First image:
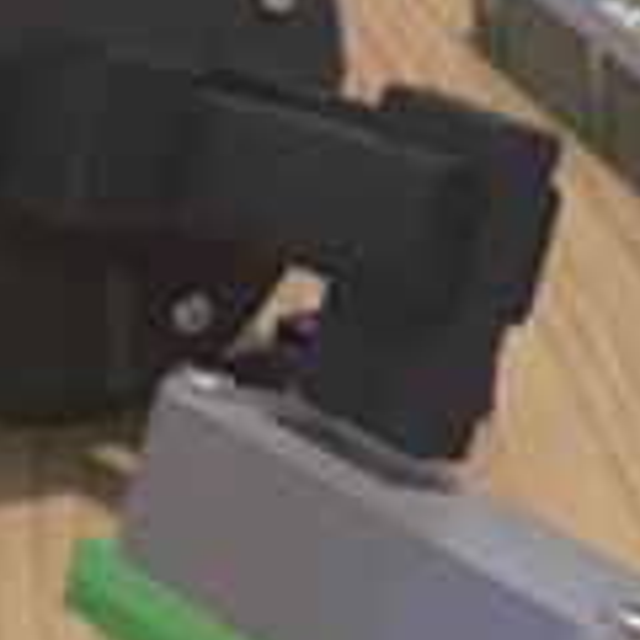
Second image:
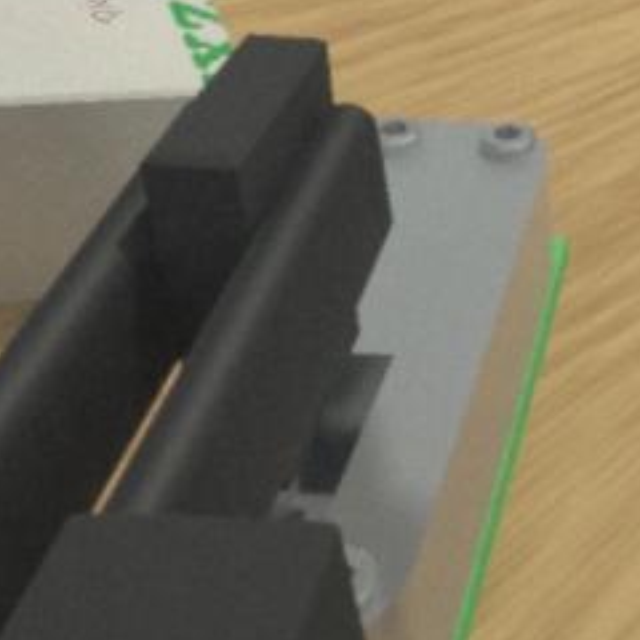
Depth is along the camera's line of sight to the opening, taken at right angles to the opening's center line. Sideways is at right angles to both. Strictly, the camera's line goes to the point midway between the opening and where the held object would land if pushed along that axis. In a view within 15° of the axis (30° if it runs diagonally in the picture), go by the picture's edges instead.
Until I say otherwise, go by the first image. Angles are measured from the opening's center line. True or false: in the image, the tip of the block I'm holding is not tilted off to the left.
True
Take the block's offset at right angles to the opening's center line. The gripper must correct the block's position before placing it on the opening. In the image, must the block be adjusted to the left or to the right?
To the left
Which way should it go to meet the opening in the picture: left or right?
Left
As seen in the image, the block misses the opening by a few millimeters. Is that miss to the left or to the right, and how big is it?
To the right, 1.5 mm
